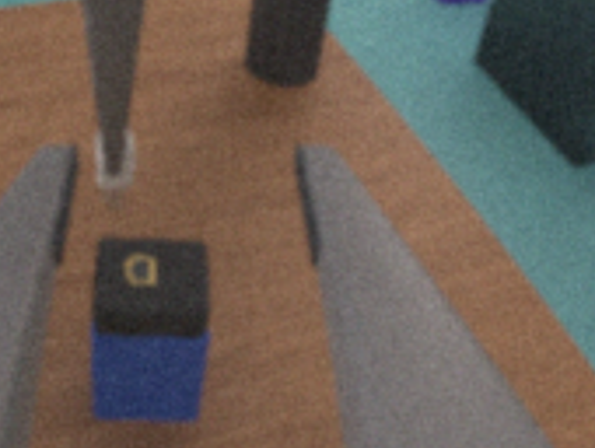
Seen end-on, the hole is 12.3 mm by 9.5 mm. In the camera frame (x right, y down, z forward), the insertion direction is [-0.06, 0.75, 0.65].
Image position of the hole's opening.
[142, 270]

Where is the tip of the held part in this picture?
[115, 198]

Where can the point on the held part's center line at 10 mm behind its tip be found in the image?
[115, 180]

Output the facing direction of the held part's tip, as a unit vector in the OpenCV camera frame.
[-0.07, 0.68, 0.73]

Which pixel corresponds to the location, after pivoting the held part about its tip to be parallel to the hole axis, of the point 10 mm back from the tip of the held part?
[115, 178]

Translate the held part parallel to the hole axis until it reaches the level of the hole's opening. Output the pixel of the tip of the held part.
[114, 268]

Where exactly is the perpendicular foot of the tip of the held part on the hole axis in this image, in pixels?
[145, 200]

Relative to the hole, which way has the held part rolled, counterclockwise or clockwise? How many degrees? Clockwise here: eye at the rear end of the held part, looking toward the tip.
Unclear from this view: probably between 1° clockwise and 38° counterclockwise. I'd look again from closer, or from another side.

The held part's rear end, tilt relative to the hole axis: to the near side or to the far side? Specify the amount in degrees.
Hard to tell from this view: probably between 32° to the near side and 8° to the far side. I'd look again from closer, or from another side.

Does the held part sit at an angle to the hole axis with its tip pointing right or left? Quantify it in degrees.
Hard to tell from this view: probably between 19° left and 11° right. I'd look again from closer, or from another side.

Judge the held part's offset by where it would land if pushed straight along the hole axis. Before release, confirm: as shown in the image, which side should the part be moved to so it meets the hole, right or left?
Right

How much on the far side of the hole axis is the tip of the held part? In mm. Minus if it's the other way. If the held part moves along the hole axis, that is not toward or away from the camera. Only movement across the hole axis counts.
0.7
